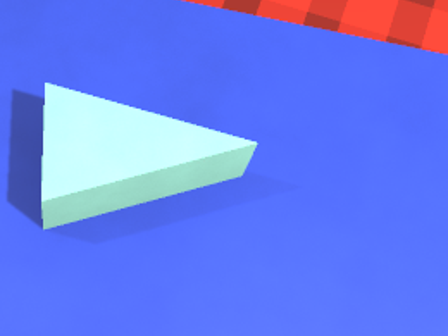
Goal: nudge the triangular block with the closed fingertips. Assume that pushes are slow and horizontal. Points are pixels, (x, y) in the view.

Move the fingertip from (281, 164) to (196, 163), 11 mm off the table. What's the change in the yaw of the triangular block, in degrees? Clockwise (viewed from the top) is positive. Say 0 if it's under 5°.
0
